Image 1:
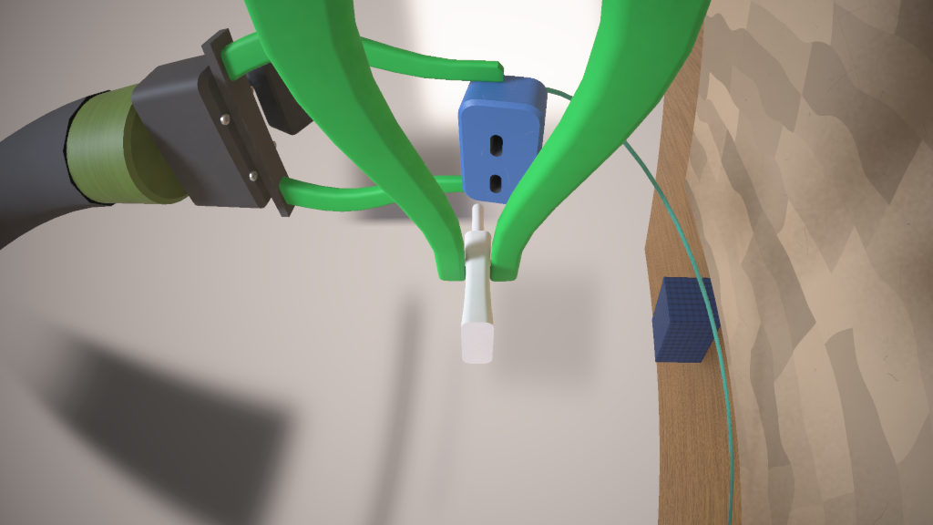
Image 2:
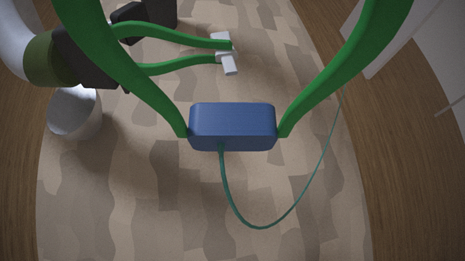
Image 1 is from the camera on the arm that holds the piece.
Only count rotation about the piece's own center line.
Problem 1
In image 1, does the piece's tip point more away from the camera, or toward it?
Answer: away

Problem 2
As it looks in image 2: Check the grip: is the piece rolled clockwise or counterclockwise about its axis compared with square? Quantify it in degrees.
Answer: 0°

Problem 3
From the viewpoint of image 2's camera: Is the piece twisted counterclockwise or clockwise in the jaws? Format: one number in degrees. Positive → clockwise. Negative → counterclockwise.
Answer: 0
